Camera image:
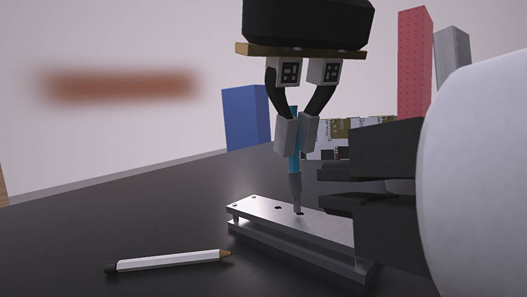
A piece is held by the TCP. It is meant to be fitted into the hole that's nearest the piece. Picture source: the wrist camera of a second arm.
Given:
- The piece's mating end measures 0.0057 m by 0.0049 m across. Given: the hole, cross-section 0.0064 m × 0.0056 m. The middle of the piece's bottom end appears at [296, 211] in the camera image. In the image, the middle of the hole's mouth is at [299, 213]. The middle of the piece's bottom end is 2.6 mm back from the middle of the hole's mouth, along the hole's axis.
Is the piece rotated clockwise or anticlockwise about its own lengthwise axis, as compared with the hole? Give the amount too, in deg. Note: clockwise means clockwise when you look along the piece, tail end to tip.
Unclear from this view: somewhere between 21° clockwise and 40° anticlockwise. I'd look again from closer, or from another side.
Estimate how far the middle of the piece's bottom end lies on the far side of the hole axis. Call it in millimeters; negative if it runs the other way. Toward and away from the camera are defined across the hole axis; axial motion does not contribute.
-2.4
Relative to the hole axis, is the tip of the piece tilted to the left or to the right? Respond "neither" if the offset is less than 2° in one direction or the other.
neither
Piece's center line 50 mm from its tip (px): [293, 146]
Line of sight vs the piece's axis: 68°
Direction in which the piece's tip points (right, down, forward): [0.07, 0.99, 0.14]
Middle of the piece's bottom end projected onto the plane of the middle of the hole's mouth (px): [297, 214]
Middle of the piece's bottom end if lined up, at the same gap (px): [299, 210]
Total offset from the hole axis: 3.3 mm
